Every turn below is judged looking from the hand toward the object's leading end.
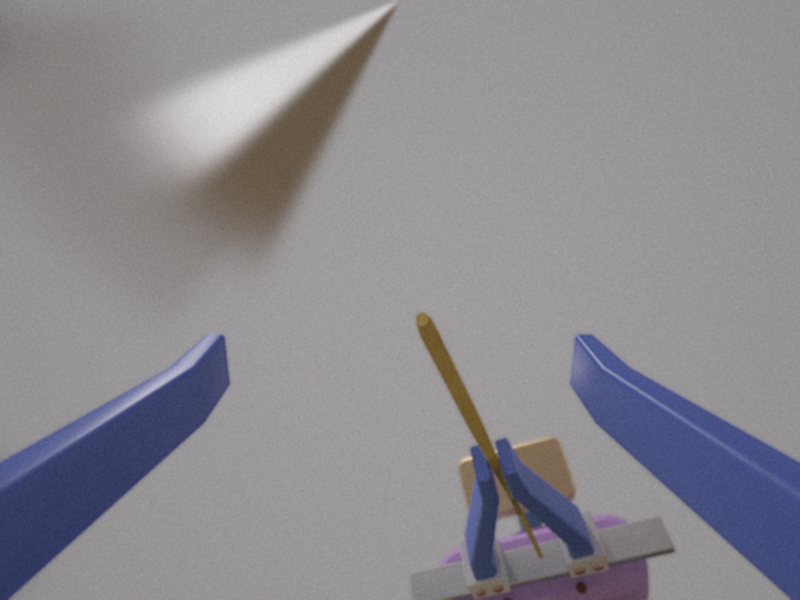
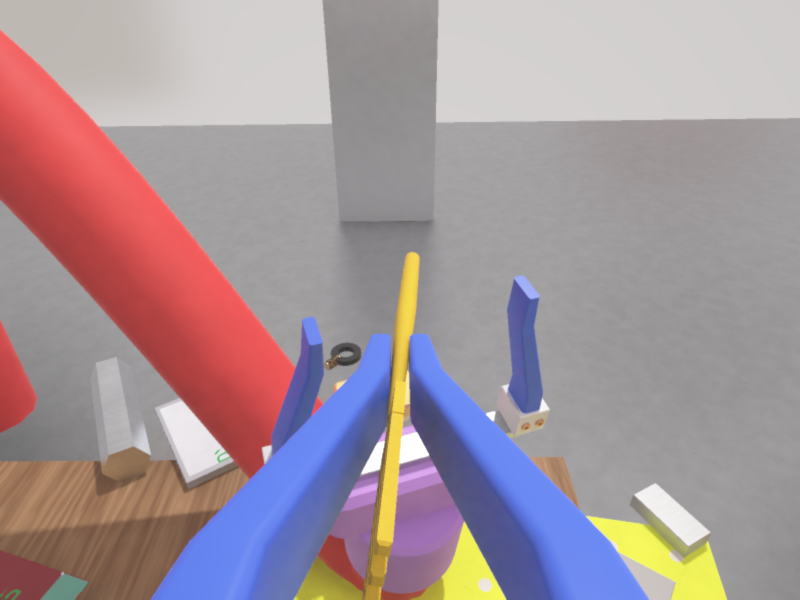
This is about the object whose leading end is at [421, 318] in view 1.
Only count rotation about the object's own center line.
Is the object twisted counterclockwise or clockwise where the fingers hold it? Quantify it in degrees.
Clockwise, 9.4 degrees
